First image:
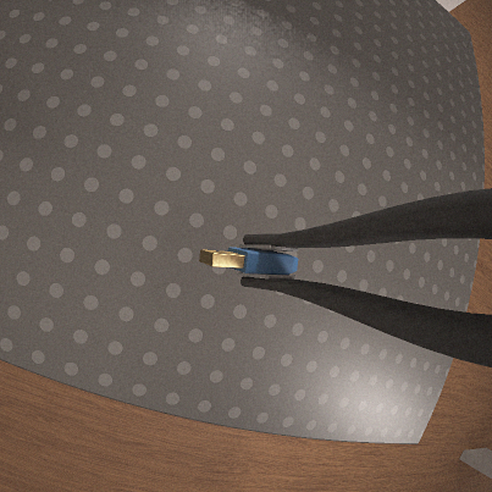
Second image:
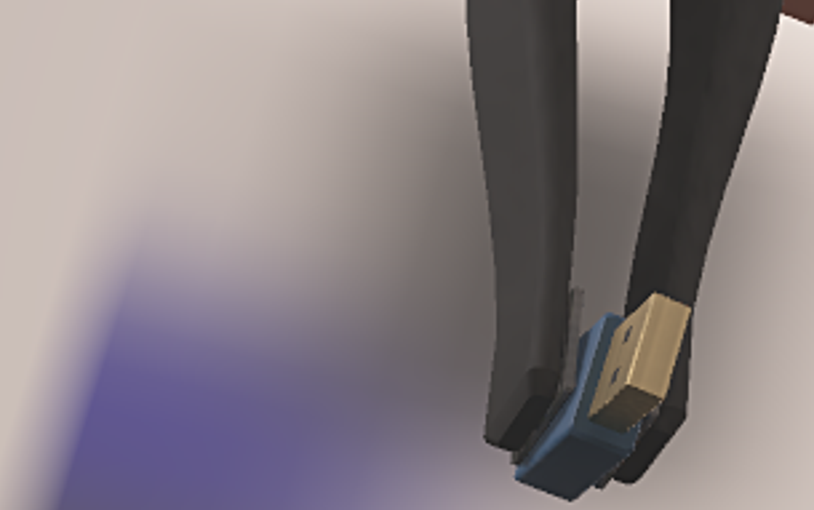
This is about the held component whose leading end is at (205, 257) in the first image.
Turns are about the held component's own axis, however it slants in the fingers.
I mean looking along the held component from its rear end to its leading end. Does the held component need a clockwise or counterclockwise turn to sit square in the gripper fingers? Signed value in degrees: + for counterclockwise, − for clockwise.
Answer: -6.0
